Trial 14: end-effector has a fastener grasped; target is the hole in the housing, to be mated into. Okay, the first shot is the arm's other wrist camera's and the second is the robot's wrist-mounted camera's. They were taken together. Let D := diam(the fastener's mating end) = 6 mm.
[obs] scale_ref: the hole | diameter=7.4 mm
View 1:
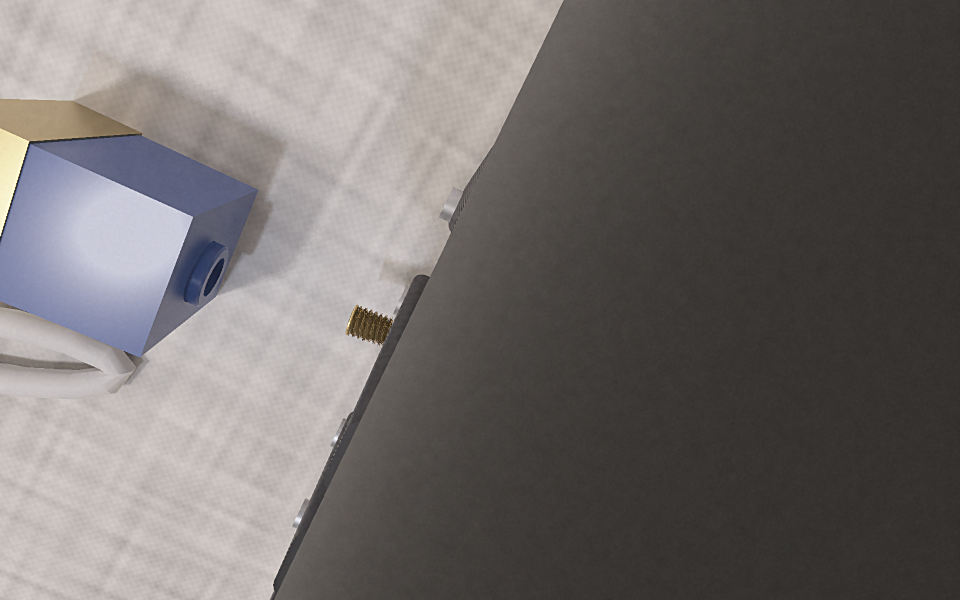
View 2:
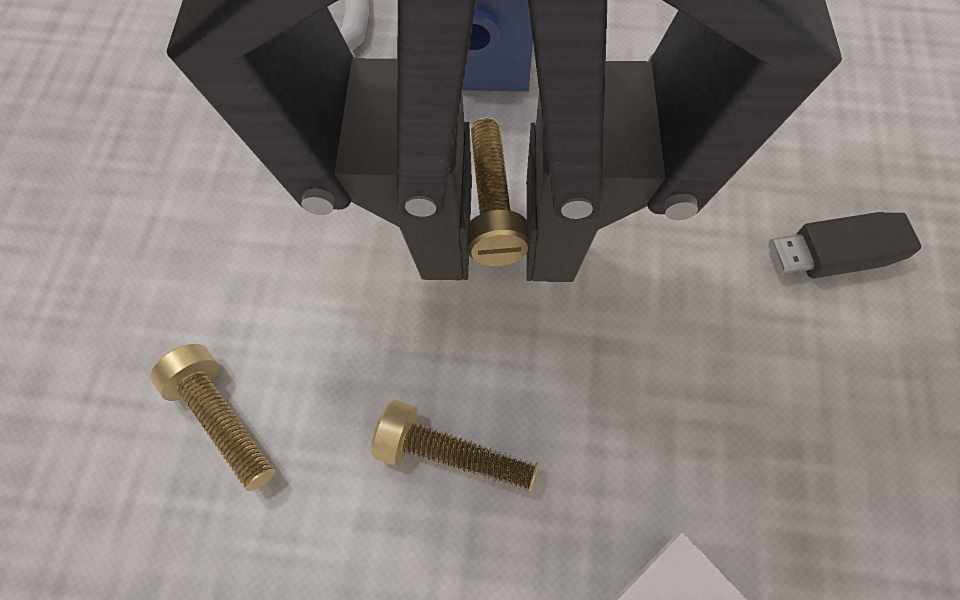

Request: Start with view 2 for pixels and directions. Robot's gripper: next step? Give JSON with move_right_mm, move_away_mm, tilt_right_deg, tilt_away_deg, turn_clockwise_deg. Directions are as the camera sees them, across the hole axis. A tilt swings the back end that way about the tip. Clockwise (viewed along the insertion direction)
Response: {"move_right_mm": -3.1, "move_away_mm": 0.5, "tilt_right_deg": -6, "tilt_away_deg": 5, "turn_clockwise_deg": 0}
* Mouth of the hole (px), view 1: (214, 277)
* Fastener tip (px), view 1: (351, 319)
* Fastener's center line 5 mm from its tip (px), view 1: (377, 328)
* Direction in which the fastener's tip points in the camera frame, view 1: [-0.94, -0.34, -0.06]
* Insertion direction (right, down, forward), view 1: [-0.89, -0.41, -0.17]
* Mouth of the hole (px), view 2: (473, 37)
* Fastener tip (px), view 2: (485, 127)
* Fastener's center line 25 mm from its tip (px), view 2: (497, 230)
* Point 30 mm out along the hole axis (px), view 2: (468, 152)
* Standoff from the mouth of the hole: 24 mm
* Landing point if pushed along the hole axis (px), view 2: (487, 36)
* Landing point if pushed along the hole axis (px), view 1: (219, 261)
